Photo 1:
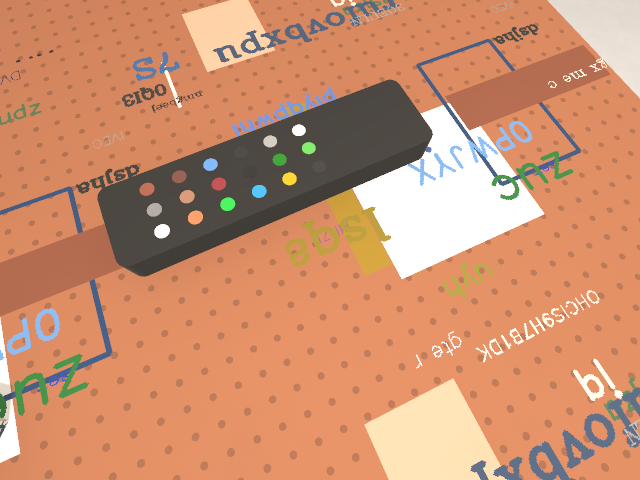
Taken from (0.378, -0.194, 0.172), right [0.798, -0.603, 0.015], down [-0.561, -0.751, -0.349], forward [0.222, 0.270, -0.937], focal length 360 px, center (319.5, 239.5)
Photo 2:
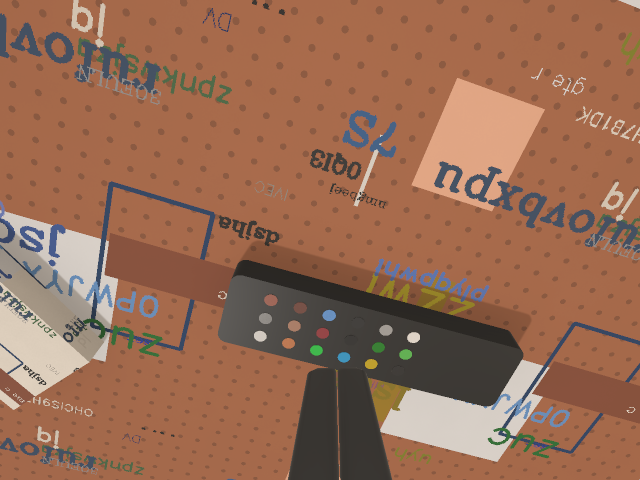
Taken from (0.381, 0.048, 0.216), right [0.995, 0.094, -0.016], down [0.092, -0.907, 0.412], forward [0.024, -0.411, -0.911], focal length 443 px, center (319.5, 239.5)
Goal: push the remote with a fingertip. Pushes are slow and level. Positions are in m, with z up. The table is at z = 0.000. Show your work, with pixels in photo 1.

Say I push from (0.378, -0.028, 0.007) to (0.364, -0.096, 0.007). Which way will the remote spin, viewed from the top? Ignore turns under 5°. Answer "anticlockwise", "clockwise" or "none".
Center of mass: (274, 172)
Path: (134, 119) to (173, 224)
Looking along the push, its line passes 0.056 m right of the center of mass.
Pushing on the right turns it counterclockwise.
Answer: anticlockwise
